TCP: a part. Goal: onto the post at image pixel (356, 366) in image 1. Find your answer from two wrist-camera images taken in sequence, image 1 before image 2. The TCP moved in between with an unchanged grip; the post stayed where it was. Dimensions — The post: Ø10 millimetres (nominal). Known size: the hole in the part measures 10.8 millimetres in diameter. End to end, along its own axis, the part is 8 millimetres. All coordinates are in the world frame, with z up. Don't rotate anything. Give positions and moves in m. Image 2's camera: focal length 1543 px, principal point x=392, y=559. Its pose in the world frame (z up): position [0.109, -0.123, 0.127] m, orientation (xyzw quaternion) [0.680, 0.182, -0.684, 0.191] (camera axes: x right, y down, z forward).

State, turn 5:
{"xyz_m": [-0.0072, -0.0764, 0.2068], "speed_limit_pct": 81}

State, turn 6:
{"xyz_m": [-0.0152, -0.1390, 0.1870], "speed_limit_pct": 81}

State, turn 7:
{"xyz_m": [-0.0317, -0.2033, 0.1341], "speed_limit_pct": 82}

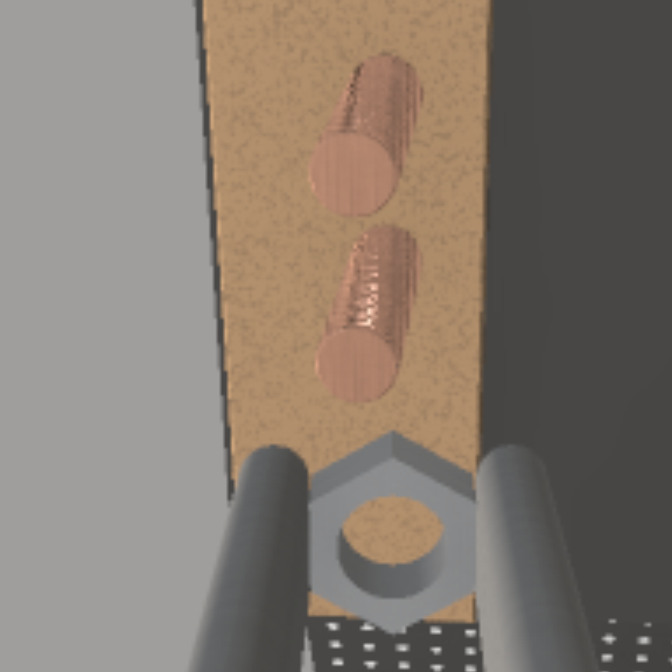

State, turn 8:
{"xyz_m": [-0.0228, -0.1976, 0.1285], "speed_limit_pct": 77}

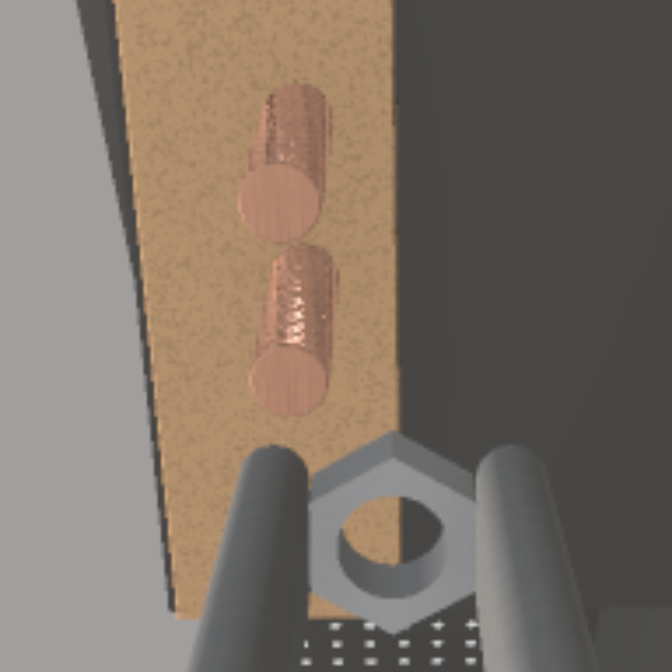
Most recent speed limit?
77%

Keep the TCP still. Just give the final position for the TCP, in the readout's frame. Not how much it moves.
[-0.0228, -0.1976, 0.1285]
